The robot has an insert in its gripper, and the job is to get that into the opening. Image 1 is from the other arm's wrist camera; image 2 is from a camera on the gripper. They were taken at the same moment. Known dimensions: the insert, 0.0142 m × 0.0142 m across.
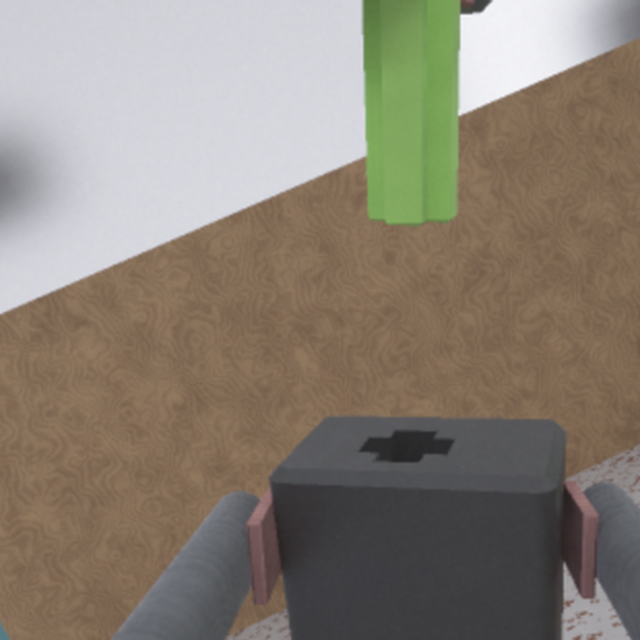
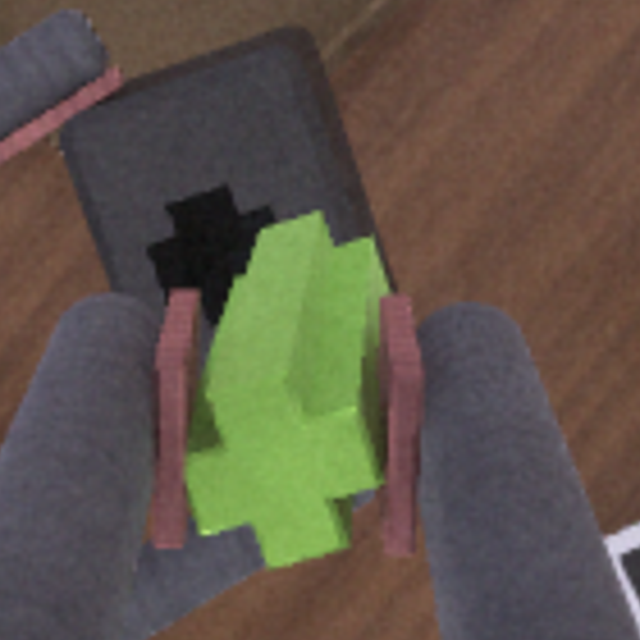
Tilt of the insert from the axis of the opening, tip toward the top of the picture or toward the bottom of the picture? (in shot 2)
Up

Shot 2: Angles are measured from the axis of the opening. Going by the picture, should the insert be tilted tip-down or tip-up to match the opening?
tip-down

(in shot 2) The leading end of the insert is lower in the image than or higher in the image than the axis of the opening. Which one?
Higher

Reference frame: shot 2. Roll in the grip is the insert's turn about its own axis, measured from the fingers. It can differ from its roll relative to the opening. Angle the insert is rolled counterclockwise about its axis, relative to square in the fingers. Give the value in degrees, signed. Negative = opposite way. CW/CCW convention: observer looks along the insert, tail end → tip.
20

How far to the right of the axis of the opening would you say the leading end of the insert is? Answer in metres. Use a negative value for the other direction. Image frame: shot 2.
0.012

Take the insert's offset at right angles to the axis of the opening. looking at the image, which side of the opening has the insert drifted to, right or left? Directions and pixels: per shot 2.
right

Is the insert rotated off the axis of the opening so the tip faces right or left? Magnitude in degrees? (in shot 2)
Right, 1 degree
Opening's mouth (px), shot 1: (406, 444)
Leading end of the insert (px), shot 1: (412, 219)
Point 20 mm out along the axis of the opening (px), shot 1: (399, 331)
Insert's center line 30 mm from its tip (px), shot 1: (411, 18)
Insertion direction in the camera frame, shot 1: [0.07, 0.92, 0.39]
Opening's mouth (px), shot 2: (218, 256)
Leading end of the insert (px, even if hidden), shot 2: (313, 284)
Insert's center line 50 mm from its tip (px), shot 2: (279, 466)
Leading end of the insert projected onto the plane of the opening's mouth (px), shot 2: (321, 225)
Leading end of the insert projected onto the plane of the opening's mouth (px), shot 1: (423, 420)

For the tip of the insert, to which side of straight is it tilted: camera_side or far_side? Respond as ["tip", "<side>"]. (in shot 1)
["tip", "far_side"]

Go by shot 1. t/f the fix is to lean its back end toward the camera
false
